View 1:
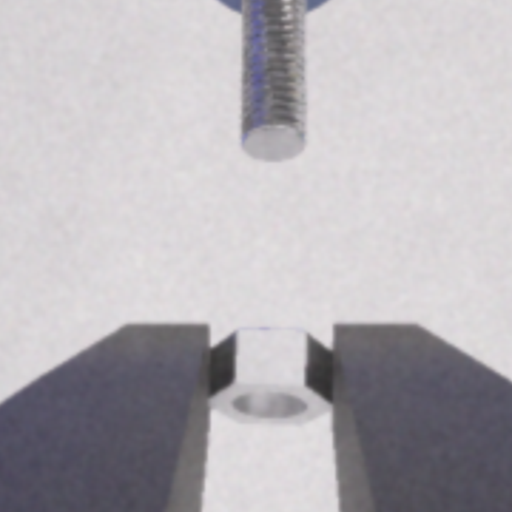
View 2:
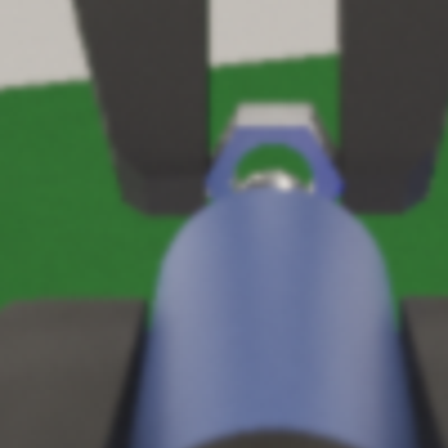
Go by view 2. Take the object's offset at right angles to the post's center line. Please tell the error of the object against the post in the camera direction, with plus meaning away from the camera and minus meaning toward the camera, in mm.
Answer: +2.7 mm
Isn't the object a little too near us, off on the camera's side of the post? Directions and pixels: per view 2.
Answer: No
